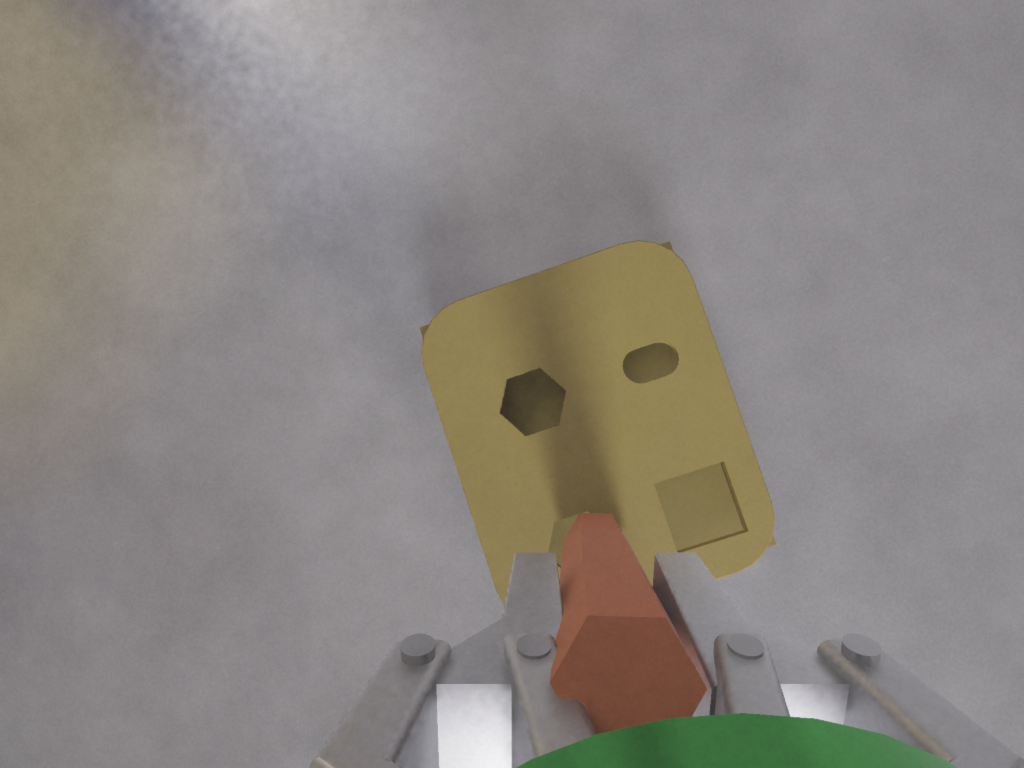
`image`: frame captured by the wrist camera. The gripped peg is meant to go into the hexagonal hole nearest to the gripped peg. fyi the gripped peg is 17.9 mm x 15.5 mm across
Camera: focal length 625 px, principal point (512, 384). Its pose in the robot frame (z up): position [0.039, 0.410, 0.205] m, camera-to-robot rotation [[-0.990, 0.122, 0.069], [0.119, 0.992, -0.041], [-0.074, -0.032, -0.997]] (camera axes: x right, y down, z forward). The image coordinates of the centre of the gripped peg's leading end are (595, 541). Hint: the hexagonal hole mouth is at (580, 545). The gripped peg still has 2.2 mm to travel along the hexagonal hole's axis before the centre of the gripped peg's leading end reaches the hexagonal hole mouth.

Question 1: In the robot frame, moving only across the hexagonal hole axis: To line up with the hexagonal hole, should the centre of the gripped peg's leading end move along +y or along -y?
+y

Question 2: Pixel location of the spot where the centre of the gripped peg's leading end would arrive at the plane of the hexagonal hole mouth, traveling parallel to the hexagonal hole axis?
(595, 539)

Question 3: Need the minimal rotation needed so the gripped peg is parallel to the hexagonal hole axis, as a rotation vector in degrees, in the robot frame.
[-3, -1, 0]

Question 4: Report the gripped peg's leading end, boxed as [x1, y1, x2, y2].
[565, 513, 626, 570]

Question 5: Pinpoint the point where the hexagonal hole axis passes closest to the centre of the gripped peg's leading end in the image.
(580, 547)

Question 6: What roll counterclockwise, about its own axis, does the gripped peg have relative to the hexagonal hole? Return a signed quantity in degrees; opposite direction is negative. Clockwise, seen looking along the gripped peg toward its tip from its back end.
-18

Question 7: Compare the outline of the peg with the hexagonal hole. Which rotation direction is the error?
Clockwise

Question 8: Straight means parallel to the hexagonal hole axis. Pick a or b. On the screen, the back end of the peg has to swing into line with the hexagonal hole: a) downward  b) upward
a

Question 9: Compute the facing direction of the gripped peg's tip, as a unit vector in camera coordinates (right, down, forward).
[0.10, 0.09, 0.99]

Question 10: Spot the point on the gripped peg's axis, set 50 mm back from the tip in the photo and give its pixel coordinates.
(604, 581)

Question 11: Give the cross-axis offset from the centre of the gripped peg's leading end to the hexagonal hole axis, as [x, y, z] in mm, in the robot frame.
[4.3, 1.2, 0.0]

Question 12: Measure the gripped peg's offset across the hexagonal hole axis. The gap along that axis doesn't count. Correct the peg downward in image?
Yes

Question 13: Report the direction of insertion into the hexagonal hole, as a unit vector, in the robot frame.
[0.00, 0.00, -1.00]
